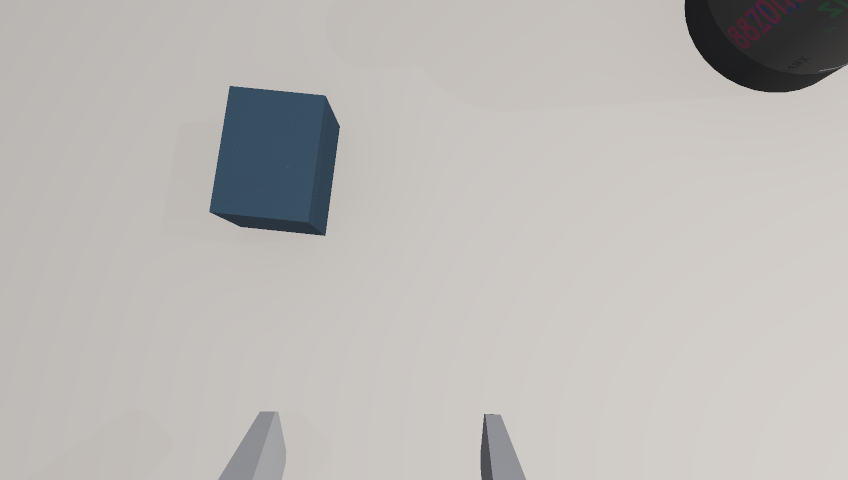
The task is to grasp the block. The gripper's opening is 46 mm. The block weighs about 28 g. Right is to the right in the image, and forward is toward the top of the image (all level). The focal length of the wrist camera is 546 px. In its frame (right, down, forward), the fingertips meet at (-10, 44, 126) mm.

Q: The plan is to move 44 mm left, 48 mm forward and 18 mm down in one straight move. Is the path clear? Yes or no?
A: Yes
